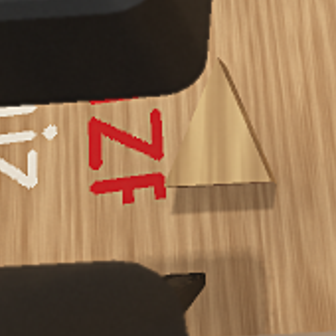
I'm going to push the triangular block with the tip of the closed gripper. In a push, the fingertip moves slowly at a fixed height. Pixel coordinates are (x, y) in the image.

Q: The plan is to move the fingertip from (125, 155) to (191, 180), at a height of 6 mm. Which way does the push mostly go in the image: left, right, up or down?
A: right

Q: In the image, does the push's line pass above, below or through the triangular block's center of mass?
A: Below it

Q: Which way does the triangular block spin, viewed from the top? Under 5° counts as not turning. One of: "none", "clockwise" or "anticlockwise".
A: anticlockwise
